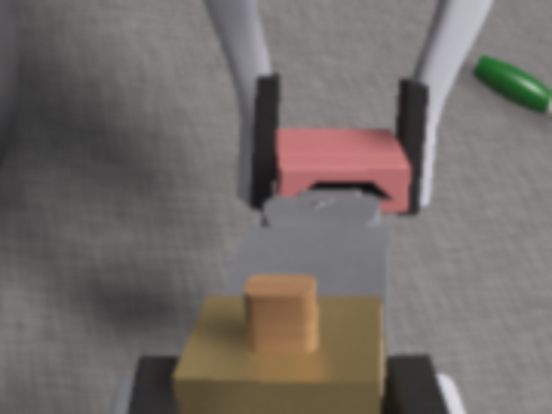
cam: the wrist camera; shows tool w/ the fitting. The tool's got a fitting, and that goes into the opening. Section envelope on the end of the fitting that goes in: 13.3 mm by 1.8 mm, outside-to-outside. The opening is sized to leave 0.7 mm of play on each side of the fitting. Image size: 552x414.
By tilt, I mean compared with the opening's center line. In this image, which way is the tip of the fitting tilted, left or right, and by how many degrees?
Right, 9 degrees

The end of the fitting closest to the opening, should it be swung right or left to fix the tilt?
It should be swung left.

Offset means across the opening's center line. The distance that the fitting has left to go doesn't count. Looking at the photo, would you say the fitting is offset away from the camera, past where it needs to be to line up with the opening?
No

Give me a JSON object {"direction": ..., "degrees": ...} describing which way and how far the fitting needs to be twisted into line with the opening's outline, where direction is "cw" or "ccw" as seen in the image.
{"direction": "cw", "degrees": 4}

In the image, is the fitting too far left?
Yes

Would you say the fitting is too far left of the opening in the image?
Yes

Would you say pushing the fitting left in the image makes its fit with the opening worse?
Yes
